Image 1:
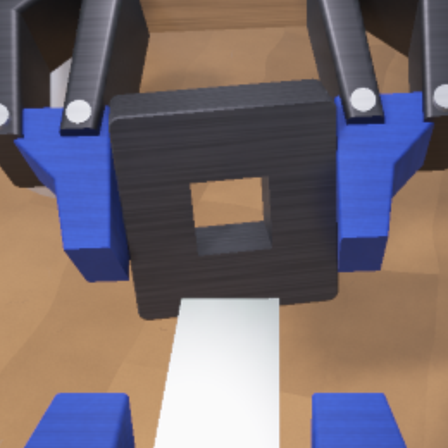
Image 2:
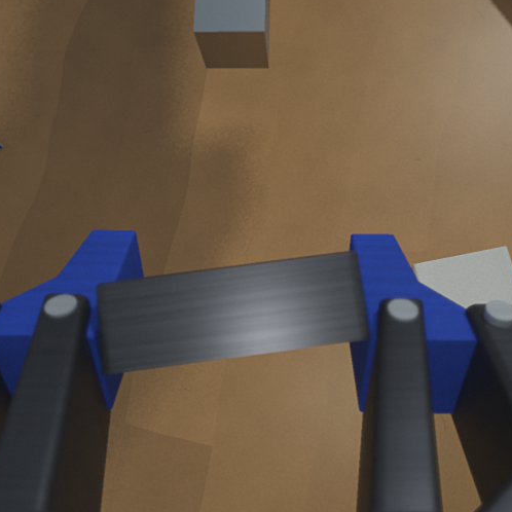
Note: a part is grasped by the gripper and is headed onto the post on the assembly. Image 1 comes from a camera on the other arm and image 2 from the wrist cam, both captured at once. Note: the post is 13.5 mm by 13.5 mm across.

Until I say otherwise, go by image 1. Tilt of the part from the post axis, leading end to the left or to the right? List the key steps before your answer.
Leading end at (232, 217)
10 mm back along its center line: (227, 196)
If it were straight, that would be at (234, 196)
The difference has a component of 7.1 px to the left
At about 5.1 px/mm, that's 7.1 / 5.1 = 1.4 mm
Its back end leans asin(1.4 / 10) = 8° that way, so its leading end points to the right
Answer: right

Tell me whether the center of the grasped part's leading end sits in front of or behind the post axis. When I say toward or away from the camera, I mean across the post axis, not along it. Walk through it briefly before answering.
Image 1: leading end at (232, 217), post at (231, 340)
Image 2: leading end at (237, 281), post at (233, 51)
Let g be the gap along the axis, d the offset away from image 1's camera, and s the offset to the right in image 1
s ≈ -1.7 mm
In image 1 it looks 22.9 mm out along the axis: 0.52 g - 0.85 d - 0.01 s = 22.9
In image 2 it looks 40.6 mm out along the axis: 0.86 g + 0.5 d + 0.13 s = 40.6
Solving: g = 46.6 mm, d = 1.6 mm
Answer: behind

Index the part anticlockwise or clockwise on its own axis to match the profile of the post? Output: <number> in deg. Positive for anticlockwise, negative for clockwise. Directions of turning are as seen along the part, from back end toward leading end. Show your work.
Across its leading end, its midline runs from (124, 227) to (338, 206)
Matched to the post, that would run from (123, 223) to (338, 211)
So it's rolled about 3° clockwise
Answer: 3

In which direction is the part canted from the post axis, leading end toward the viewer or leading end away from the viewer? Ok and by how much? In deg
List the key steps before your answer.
Leading end at (232, 217)
10 mm back along its center line: (227, 196)
If it were straight, that would be at (234, 196)
The difference has a component of 1.2 px away from the viewer
At about 4.83 px/mm, that's 1.2 / 4.83 = 0.2 mm
Its back end leans asin(0.2 / 10) = 1° that way, so its leading end points toward the viewer
Answer: toward, 1°

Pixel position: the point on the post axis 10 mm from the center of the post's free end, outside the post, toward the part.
(234, 305)

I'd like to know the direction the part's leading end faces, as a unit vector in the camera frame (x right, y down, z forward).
[0.16, 0.58, -0.80]

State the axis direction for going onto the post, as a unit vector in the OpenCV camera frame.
[0.01, 0.59, -0.81]

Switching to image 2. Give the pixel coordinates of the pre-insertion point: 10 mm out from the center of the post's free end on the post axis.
(232, 97)

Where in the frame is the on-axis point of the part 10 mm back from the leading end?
(243, 334)

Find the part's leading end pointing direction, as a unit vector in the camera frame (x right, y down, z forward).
[-0.13, -0.98, 0.18]

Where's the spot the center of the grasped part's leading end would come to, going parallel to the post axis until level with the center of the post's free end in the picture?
(243, 55)

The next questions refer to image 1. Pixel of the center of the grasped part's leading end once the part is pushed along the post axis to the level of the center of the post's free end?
(219, 348)

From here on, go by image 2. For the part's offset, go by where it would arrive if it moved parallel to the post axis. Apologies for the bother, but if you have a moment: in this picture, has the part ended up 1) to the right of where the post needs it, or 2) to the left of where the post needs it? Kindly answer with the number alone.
1
